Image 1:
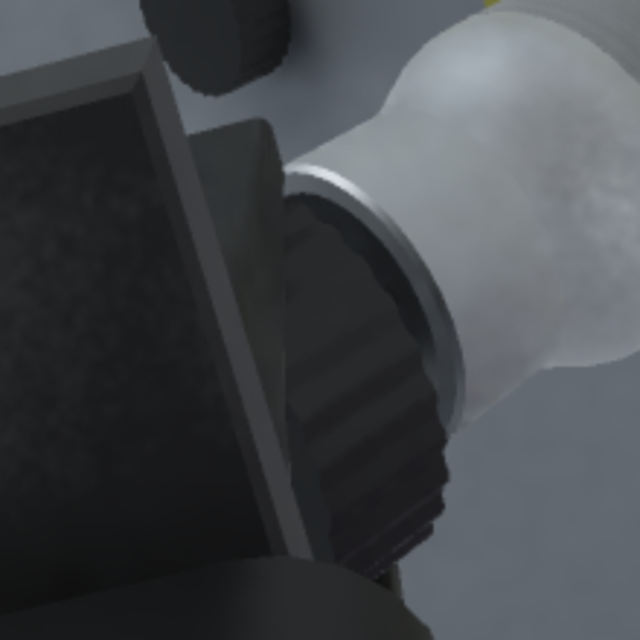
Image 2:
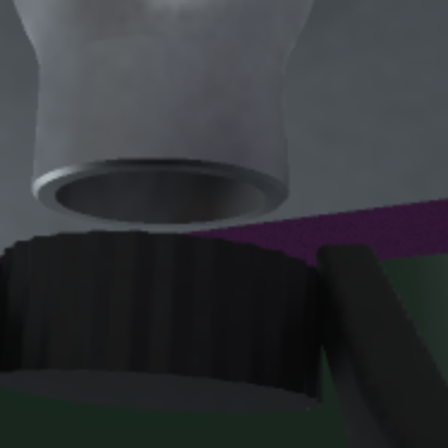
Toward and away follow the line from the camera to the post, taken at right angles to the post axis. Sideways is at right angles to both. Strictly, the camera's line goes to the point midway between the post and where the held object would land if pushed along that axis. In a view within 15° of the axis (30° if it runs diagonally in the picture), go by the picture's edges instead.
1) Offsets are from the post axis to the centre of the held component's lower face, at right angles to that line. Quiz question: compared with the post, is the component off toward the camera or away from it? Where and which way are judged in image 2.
Toward it

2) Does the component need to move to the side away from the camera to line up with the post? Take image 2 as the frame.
Yes

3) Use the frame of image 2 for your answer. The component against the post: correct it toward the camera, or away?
away

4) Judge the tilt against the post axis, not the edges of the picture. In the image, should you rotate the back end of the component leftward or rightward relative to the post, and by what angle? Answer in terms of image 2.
Rightward, 3°

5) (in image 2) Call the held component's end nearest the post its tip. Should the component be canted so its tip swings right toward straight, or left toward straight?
Left
